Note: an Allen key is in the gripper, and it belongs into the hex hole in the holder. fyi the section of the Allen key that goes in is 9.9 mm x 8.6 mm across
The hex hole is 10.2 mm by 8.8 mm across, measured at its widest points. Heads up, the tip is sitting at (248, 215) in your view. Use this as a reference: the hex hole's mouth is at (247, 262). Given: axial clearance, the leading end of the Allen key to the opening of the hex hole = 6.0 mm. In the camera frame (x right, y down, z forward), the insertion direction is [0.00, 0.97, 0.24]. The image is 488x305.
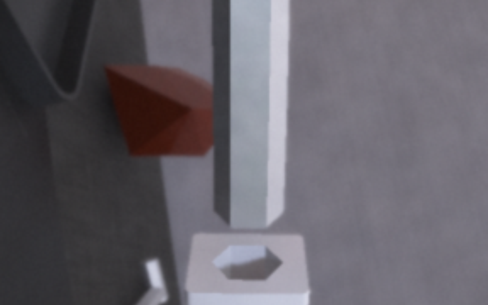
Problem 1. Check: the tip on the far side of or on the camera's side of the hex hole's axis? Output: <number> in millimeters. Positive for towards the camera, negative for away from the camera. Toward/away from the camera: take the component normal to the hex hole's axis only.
-3.1
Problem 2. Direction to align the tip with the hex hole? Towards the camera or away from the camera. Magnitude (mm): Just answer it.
3.1 mm towards
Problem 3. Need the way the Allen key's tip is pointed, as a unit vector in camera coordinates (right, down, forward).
[0.00, 0.97, 0.25]
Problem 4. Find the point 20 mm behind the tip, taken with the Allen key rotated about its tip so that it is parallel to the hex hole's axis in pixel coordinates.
(250, 84)
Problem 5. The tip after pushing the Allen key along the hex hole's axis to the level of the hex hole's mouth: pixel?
(248, 250)
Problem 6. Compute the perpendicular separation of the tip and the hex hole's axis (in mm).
3.1
